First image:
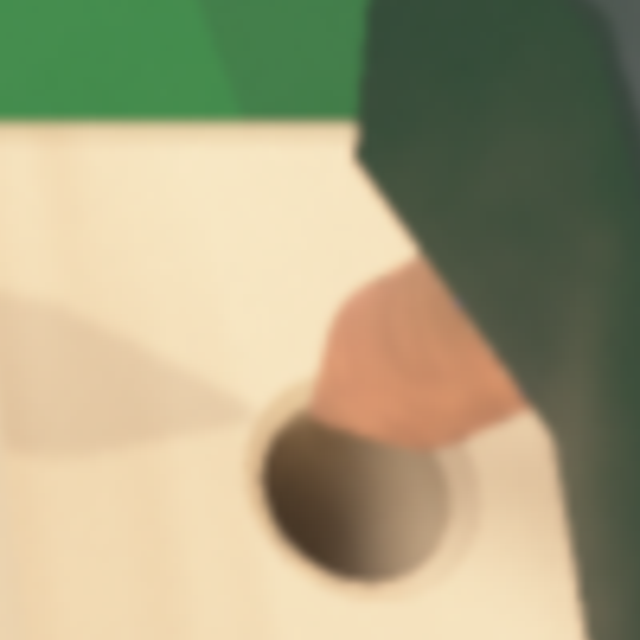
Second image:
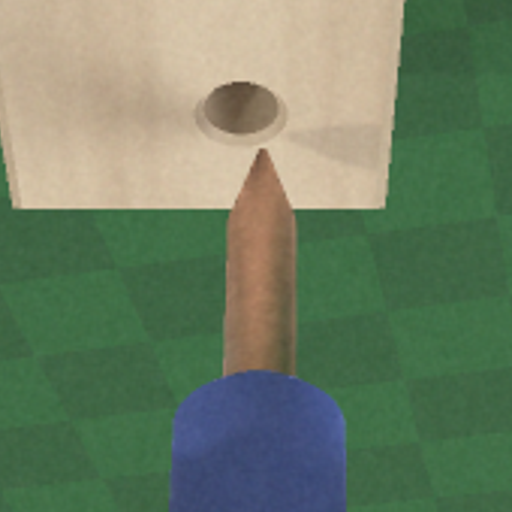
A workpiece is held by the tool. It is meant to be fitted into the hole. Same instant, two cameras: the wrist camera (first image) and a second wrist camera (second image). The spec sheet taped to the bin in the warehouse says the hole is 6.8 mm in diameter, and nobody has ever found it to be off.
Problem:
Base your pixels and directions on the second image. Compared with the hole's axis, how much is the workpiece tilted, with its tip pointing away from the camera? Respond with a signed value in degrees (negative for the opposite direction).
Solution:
5
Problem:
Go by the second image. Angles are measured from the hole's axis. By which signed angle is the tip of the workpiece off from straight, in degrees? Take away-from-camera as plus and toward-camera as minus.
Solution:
+5°
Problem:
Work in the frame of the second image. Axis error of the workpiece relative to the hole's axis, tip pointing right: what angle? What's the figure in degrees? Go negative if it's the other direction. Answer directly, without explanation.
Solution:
1
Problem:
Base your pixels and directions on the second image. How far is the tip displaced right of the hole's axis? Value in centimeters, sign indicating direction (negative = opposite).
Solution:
0.20
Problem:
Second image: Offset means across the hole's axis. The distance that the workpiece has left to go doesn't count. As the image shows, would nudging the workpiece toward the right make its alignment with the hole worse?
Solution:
Yes
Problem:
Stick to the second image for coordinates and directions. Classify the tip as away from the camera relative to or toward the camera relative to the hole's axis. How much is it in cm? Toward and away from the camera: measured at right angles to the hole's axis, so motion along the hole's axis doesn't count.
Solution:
0.21 cm away
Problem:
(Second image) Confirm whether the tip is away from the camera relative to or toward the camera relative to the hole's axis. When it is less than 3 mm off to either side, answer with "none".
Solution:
none
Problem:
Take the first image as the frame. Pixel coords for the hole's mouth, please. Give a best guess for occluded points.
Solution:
(362, 485)
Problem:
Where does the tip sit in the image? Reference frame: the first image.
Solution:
(321, 409)
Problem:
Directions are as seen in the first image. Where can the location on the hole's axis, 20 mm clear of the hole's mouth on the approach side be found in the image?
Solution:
(572, 327)
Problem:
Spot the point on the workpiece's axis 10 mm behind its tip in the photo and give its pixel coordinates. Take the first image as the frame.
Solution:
(425, 356)
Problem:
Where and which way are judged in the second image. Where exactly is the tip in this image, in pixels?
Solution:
(263, 151)
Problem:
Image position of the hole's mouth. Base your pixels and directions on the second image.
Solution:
(241, 115)
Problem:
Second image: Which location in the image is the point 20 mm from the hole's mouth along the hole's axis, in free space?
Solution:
(240, 292)
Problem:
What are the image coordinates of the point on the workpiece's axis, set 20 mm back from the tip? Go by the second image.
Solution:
(260, 317)
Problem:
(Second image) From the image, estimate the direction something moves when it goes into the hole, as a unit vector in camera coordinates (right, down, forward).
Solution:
[0.00, -0.83, 0.55]
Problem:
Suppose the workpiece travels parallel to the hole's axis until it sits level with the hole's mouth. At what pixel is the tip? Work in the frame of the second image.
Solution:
(262, 131)
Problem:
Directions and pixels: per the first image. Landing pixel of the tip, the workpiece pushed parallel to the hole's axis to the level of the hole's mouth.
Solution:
(299, 427)
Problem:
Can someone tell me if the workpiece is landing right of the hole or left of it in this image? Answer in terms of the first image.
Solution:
It's landing left of it.
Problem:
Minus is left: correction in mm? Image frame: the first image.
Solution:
2.0 mm
